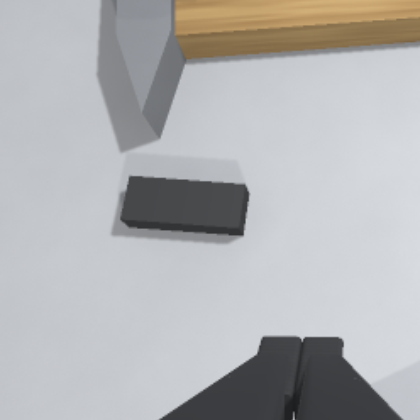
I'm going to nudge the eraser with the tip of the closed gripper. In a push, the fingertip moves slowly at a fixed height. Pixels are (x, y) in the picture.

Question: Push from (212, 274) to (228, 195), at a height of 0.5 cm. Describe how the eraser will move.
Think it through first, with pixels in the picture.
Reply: In the picture, it goes mostly up.
The center of mass is at (186, 206).
The push's line passes right of the center of mass.
Pushing up, right of the center of mass, turns it counterclockwise.
Answer: It slides, and turns counterclockwise by about 35° (seen from above).
